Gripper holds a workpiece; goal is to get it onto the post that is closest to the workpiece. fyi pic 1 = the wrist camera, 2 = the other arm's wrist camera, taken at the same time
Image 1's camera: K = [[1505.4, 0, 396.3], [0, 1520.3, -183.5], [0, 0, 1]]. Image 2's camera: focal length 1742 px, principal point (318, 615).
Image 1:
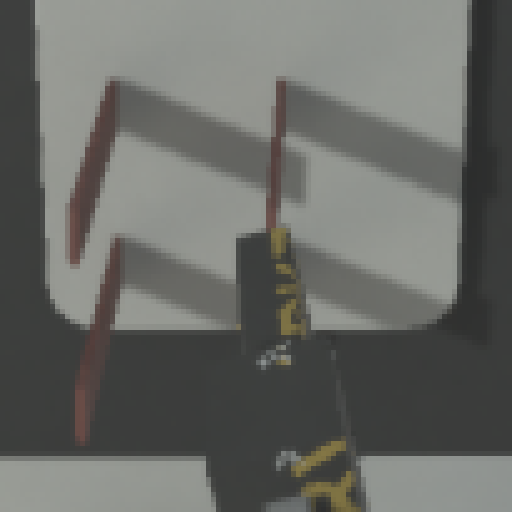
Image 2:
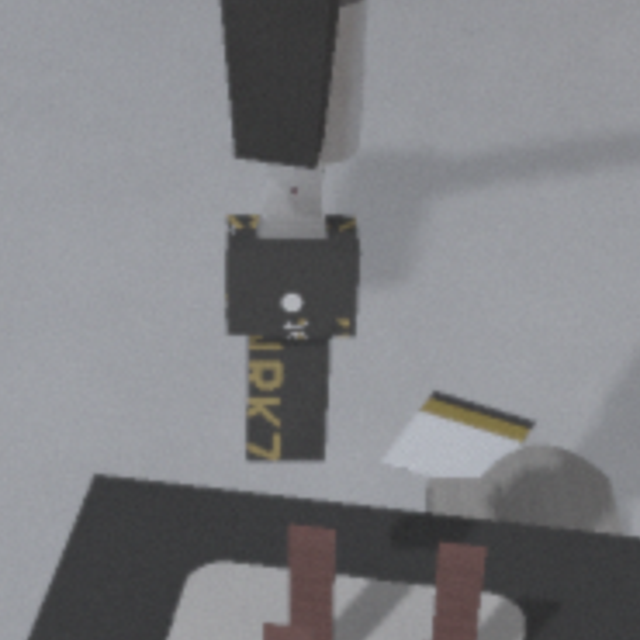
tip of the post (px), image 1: (270, 239)
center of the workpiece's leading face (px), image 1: (273, 278)
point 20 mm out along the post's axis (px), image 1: (262, 341)
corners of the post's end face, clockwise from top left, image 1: (265, 210), (275, 210), (275, 267), (265, 267)
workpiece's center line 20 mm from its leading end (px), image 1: (284, 398)
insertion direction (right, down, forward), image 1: [-0.04, -0.29, 0.96]
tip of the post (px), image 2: (312, 529)
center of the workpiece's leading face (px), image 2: (285, 452)
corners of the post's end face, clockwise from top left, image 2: (290, 524), (335, 529), (334, 534), (288, 529)
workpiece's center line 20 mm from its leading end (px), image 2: (288, 345)
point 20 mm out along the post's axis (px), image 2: (313, 436)
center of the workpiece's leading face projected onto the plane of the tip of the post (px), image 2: (285, 522)
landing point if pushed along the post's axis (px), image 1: (278, 204)

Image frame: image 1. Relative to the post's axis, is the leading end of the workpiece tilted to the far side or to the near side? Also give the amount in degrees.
0°

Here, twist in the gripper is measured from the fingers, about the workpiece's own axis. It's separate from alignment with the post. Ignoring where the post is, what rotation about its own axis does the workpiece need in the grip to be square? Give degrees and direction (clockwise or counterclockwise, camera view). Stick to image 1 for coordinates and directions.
12° clockwise

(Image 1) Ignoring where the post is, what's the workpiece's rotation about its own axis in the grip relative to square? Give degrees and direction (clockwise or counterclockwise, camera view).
12° counterclockwise

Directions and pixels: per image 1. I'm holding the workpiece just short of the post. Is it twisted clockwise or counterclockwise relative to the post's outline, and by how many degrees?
Counterclockwise, 12 degrees.

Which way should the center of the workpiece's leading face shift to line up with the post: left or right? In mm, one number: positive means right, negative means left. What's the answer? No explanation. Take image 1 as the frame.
-0.6

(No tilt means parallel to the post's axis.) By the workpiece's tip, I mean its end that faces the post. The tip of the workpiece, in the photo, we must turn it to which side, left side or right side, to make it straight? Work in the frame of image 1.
right

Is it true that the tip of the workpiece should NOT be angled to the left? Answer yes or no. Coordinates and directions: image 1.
yes

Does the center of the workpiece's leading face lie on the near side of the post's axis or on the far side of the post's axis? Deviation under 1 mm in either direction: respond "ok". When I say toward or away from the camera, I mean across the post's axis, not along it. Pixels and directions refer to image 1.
near side

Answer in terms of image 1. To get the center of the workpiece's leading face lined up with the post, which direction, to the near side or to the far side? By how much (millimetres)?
4.8 mm to the far side
